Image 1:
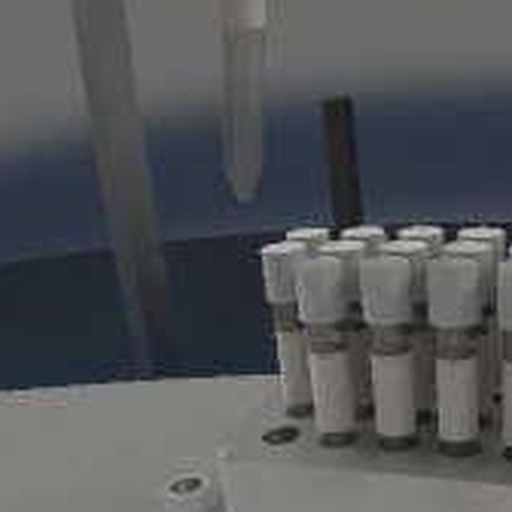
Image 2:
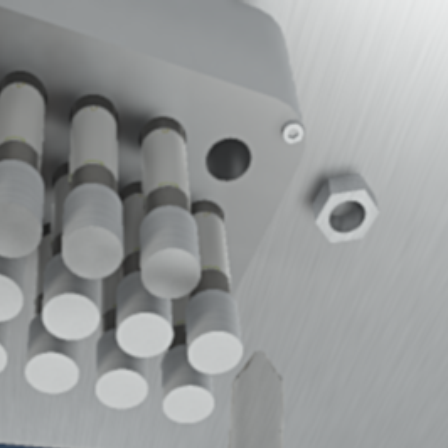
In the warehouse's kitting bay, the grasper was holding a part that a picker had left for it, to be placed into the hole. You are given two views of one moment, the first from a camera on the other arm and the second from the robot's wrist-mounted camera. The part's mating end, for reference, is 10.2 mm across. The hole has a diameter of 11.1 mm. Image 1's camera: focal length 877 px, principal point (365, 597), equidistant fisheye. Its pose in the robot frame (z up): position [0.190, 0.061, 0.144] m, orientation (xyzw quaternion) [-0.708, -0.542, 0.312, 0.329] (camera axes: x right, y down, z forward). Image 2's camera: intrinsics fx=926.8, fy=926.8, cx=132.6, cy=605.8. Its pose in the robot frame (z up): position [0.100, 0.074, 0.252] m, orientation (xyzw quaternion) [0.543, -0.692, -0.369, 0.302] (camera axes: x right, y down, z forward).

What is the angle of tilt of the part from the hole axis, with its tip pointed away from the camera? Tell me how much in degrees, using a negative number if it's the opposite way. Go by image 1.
+1
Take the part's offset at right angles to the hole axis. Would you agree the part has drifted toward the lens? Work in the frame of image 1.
No
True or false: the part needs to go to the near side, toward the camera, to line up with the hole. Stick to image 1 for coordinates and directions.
True
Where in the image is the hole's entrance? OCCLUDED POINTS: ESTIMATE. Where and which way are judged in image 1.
(281, 435)
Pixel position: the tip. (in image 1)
(243, 201)
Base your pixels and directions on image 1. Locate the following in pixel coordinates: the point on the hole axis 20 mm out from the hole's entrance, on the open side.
(271, 368)
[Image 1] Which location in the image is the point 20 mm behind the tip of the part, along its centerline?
(243, 123)
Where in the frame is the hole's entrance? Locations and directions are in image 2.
(228, 160)
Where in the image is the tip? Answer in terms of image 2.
(259, 355)
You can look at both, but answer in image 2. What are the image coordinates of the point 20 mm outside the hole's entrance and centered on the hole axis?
(234, 210)
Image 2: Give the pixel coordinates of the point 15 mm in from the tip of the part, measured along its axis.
(257, 408)
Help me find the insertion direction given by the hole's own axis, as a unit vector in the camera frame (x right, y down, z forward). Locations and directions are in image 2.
[-0.02, -0.84, 0.55]
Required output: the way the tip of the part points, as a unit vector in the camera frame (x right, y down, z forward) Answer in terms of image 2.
[0.10, -0.83, 0.54]
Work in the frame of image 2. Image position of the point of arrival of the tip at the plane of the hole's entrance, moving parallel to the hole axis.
(234, 167)
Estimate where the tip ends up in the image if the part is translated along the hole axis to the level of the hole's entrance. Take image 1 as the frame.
(276, 432)
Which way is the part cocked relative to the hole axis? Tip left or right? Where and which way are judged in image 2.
Right
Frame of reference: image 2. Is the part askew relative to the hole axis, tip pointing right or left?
Right
